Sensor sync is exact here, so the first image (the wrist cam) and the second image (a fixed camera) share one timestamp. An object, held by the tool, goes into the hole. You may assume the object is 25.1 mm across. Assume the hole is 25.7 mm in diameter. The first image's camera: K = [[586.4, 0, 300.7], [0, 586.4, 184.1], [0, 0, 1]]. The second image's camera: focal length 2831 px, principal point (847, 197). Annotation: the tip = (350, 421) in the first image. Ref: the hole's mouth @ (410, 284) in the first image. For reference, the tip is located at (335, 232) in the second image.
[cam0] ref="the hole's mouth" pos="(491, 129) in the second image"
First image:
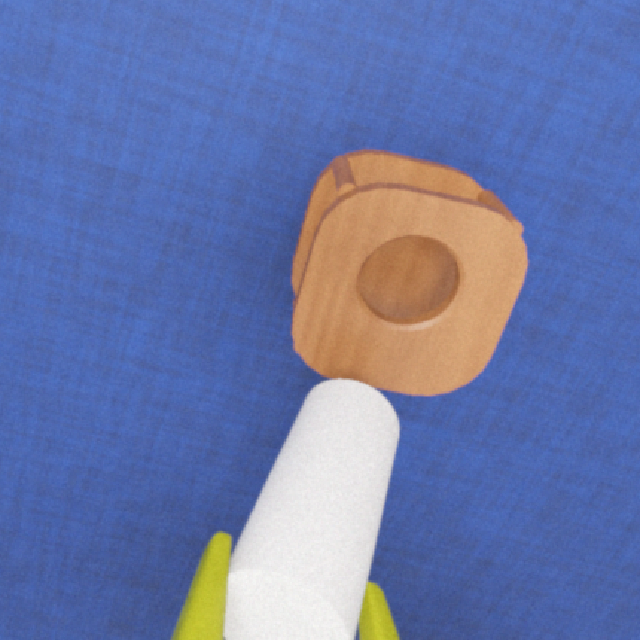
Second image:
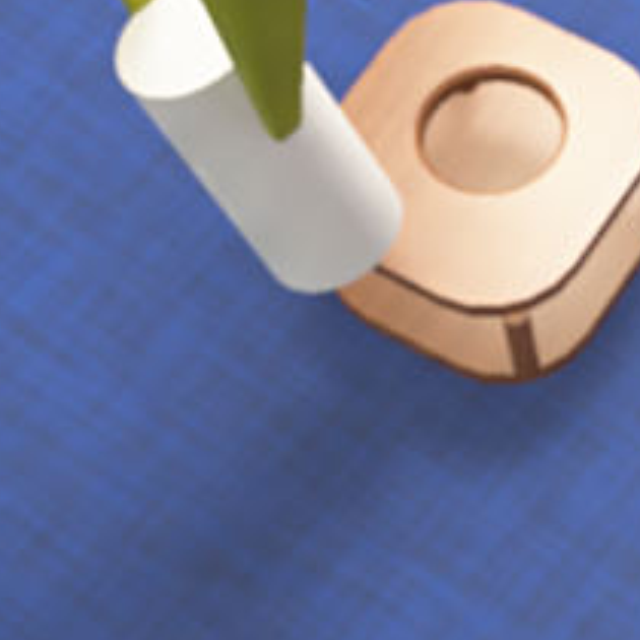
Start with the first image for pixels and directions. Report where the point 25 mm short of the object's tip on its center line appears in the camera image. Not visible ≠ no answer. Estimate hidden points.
(323, 497)

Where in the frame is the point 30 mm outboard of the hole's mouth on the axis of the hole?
(438, 359)

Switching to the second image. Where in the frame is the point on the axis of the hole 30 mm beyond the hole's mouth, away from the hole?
(472, 37)

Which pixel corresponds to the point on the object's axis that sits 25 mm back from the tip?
(269, 144)

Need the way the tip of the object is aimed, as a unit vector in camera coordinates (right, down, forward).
[0.29, 0.59, 0.75]

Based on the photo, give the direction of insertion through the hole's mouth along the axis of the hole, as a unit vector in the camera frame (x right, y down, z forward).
[0.00, 0.50, 0.86]

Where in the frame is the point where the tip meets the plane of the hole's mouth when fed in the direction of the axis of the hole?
(345, 263)

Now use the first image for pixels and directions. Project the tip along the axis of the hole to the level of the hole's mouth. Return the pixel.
(345, 391)

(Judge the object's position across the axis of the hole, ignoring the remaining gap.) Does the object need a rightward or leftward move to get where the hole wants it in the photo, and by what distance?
Rightward, 22.9 mm

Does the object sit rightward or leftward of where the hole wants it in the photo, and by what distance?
Leftward, 22.9 mm

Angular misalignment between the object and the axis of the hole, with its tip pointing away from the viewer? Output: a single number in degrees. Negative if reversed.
+7

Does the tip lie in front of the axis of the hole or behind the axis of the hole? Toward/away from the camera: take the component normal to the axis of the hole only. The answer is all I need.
Behind

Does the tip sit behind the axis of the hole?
Yes

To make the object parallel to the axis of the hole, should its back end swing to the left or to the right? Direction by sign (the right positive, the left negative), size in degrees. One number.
+17

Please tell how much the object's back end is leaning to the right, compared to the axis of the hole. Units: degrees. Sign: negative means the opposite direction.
-17

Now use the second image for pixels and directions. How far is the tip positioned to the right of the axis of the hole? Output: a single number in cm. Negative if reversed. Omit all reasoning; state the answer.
-3.09

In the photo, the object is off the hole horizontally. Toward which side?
The left side
